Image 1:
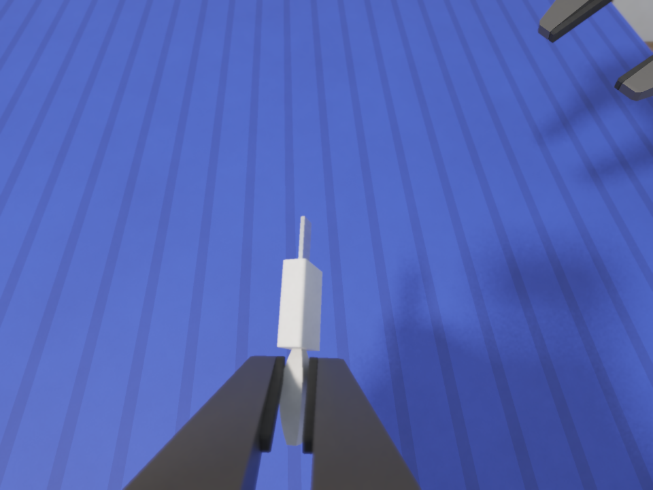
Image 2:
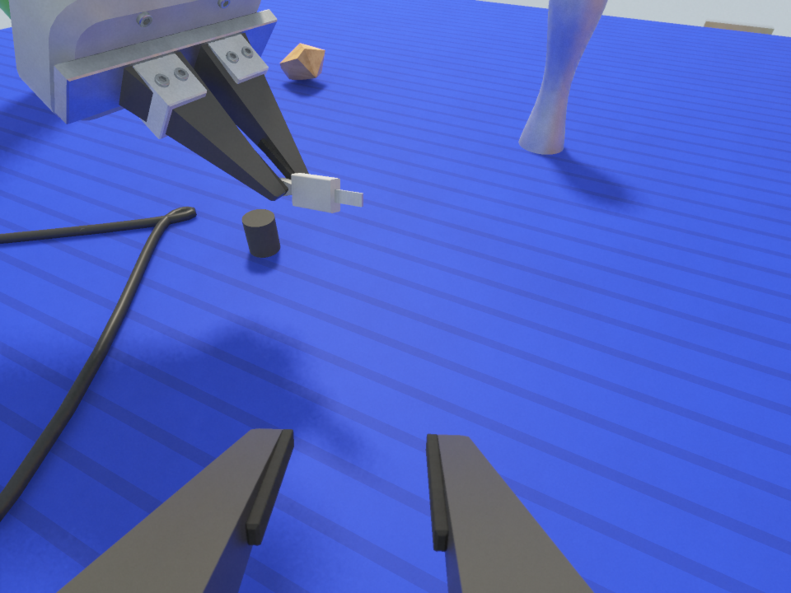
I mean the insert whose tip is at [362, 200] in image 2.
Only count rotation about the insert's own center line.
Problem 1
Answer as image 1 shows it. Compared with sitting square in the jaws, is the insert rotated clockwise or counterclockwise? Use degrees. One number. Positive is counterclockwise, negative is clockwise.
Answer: +19

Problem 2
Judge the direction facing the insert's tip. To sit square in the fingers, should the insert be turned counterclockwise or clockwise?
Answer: Counterclockwise

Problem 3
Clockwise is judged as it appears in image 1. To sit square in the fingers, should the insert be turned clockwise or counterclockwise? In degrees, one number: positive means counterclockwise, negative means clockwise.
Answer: -19
